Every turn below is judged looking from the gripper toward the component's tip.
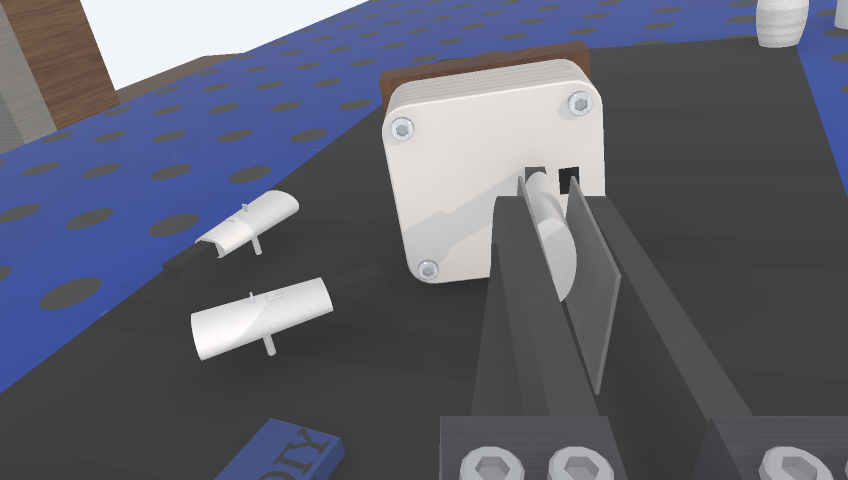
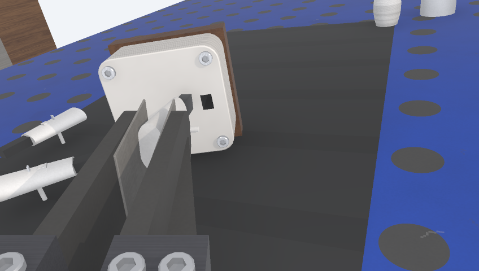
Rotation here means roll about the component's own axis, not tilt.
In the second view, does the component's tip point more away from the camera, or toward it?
away
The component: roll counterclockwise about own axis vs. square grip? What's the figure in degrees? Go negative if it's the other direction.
4
